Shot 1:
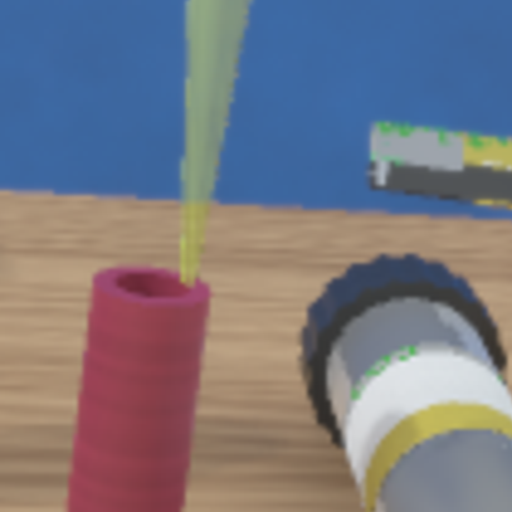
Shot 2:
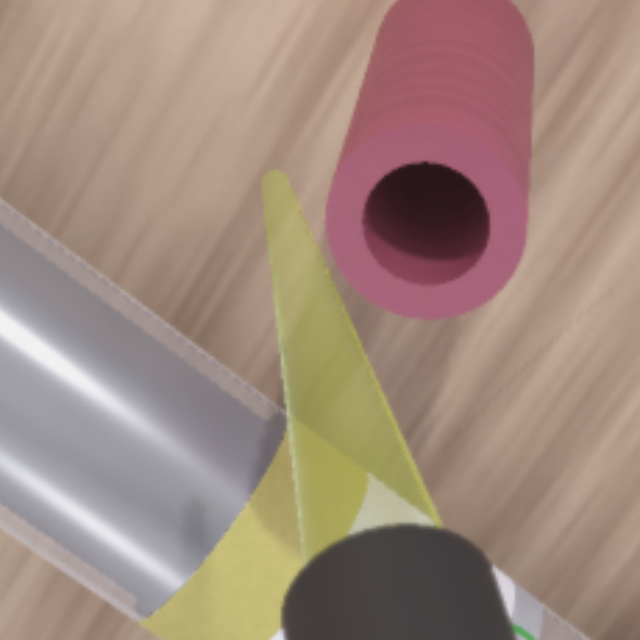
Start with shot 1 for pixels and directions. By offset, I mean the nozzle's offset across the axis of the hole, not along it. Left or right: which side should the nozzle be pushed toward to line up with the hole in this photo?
left
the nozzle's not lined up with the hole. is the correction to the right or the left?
to the left
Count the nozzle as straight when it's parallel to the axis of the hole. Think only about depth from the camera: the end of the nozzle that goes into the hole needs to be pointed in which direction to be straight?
Away from the camera
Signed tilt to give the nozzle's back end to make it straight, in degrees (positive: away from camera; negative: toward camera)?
-19.9°
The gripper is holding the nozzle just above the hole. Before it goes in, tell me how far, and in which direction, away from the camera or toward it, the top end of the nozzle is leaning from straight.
19.9 degrees, away from the camera
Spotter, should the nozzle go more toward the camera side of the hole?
No
